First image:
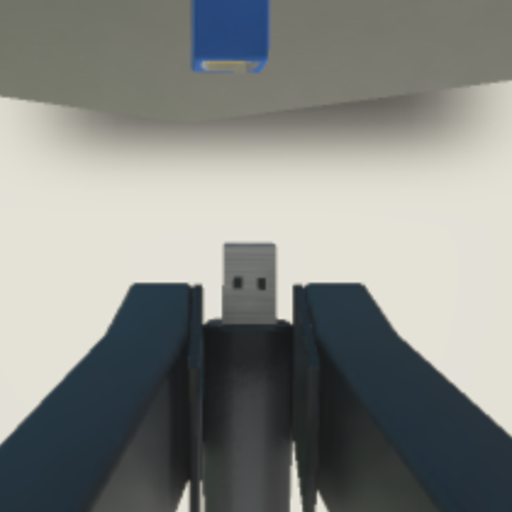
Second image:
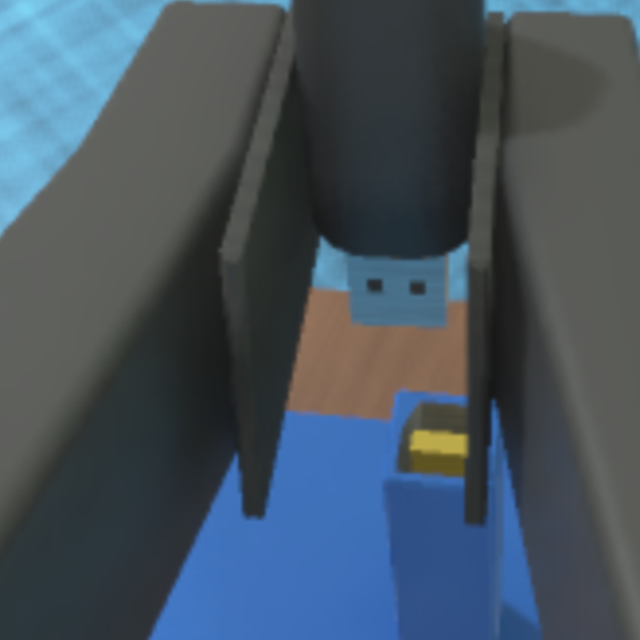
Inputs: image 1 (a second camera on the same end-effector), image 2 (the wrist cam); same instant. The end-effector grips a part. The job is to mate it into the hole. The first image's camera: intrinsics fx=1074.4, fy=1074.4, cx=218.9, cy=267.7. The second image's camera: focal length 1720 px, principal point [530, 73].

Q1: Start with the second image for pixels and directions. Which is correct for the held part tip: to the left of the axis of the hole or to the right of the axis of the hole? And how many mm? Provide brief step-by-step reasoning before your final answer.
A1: Leading end at [402, 293], hole at [443, 439]
Gap along the axis ≈ 26.7 mm
Pushed straight in, it lands at [412, 439]
Its miss has a component of 31.1 px left
Scale that way ≈ 10.25 px/mm
Offset = 31.1 / 10.25 = 3.0 mm
=> 3.0 mm left

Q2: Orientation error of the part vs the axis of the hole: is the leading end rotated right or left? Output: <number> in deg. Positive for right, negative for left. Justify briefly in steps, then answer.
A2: Leading end at [402, 293]
30 mm back along its center line: [391, 46]
If it were straight, that would be at [385, 71]
The difference has a component of 7.1 px right
At about 13.78 px/mm, that's 7.1 / 13.78 = 0.5 mm
Its back end leans asin(0.5 / 30) = 1° that way, so its leading end points left
=> -1

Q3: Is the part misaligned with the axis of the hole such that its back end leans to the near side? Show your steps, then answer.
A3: If it were straight, the part would be seen about 32° from end-on
It's seen about 37° from end-on
Its back end leans 37 - 32 = 5° to the far side, so its leading end points to the near side
=> no
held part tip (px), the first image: [249, 243]
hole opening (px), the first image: [229, 66]
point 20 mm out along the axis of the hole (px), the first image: [229, 198]
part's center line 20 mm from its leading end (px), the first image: [247, 374]
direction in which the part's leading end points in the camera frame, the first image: [0.01, -1.00, -0.08]
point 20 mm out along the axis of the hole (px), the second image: [439, 333]
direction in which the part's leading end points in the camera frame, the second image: [-0.03, 0.70, 0.72]
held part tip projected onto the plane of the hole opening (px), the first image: [249, 66]

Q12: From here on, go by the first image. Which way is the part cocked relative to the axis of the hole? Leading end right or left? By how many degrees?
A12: 1° right
